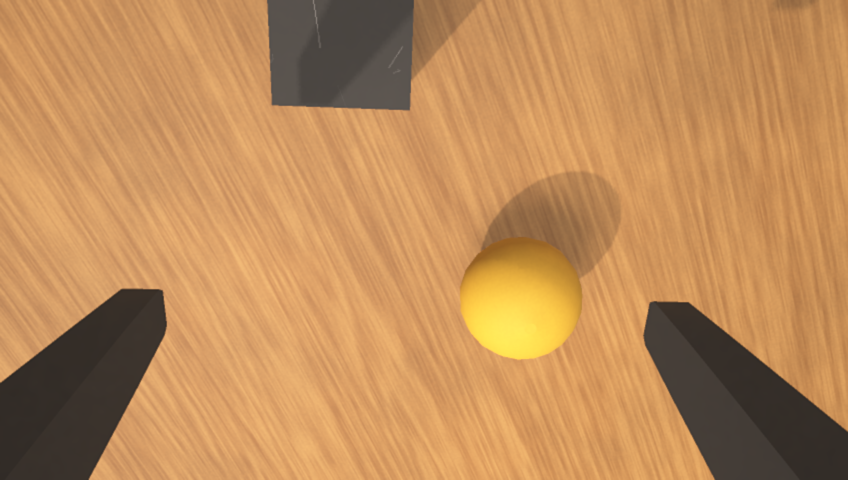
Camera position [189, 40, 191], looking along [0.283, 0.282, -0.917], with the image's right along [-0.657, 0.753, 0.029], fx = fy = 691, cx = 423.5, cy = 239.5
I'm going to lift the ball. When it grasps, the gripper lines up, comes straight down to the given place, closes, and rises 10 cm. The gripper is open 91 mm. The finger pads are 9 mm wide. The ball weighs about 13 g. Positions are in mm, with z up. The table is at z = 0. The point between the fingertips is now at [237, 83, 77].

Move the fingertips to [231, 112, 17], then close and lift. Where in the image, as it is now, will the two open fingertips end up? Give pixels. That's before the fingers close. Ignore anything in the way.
[338, 248] and [664, 257]

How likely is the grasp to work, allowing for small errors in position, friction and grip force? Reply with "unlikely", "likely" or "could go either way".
could go either way

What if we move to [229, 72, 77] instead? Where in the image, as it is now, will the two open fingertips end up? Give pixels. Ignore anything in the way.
[139, 246] and [640, 260]

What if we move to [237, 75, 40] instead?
[185, 212] and [575, 223]

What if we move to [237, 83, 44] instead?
[209, 238] and [601, 249]
